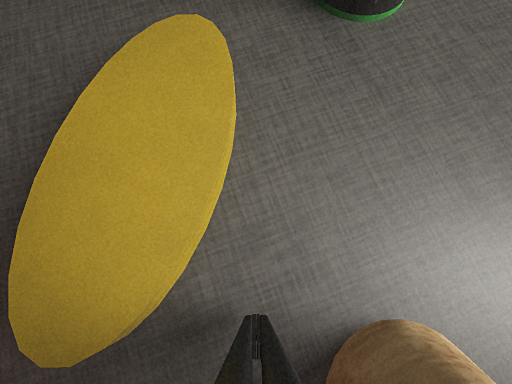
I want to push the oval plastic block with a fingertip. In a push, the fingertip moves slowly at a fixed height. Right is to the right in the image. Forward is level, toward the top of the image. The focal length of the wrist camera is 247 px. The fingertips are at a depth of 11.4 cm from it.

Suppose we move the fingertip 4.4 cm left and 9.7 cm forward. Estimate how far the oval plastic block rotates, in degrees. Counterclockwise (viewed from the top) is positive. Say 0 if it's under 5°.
16
